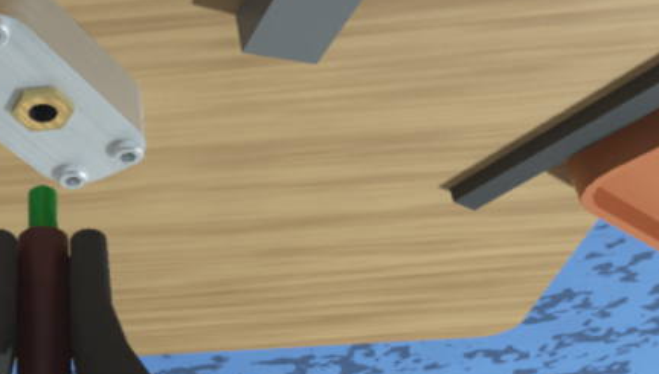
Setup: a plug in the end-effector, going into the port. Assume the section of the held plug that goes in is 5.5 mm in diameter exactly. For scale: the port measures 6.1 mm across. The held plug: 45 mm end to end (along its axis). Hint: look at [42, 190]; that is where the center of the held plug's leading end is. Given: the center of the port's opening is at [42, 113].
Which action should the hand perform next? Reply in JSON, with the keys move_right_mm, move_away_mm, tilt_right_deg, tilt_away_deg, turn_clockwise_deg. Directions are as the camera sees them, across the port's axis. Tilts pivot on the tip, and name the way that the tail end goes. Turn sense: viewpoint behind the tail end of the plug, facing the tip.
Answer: {"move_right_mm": 0.1, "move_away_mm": -0.1, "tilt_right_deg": 0, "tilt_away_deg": 1, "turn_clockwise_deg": 0}
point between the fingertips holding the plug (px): [43, 257]
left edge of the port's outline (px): [27, 113]
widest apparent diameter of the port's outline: 30 px
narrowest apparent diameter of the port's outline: 19 px
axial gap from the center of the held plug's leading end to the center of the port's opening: 19.0 mm
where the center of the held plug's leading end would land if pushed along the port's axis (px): [42, 113]
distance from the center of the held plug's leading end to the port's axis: 0.2 mm
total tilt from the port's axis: 1 degree
